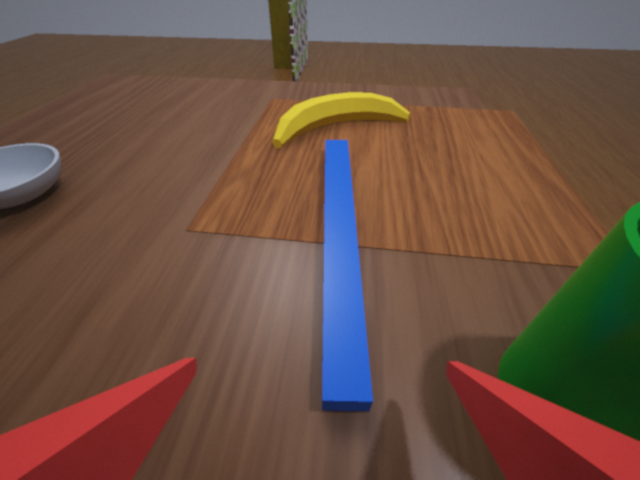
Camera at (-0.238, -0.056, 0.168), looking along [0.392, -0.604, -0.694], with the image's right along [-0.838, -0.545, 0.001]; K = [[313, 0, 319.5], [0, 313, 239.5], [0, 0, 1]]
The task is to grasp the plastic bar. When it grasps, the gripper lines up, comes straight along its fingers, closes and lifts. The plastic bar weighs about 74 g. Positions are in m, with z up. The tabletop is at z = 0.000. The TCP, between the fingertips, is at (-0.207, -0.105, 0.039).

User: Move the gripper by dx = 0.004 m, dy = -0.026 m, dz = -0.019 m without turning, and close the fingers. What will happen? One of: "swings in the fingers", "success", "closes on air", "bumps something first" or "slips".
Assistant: closes on air
